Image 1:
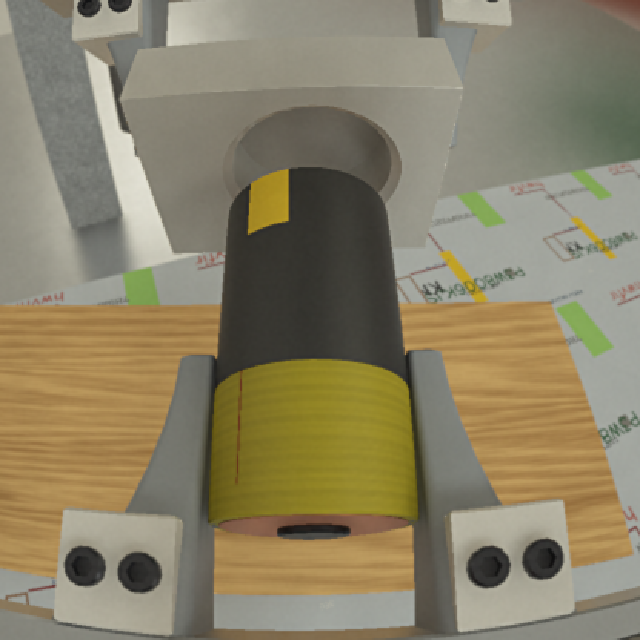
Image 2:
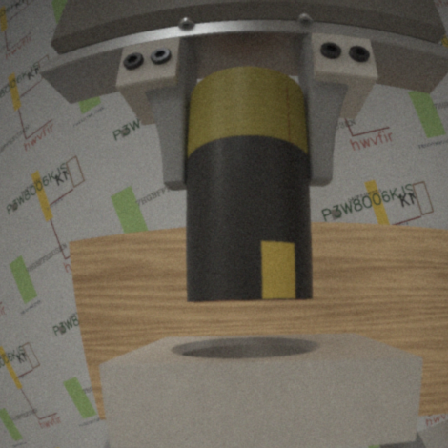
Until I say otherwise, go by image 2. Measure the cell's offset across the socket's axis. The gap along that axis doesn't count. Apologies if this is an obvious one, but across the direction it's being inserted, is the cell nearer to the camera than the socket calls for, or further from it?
further
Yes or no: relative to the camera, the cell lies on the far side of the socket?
Yes
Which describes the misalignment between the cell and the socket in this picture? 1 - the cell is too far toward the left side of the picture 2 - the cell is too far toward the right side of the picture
2
